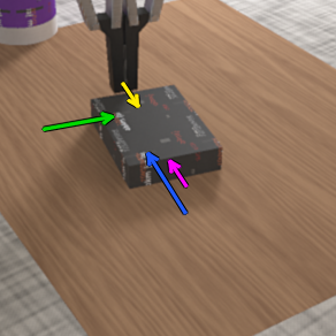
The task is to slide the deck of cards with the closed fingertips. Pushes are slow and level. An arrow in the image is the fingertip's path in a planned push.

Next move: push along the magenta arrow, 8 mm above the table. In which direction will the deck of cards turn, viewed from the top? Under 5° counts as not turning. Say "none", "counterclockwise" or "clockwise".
none
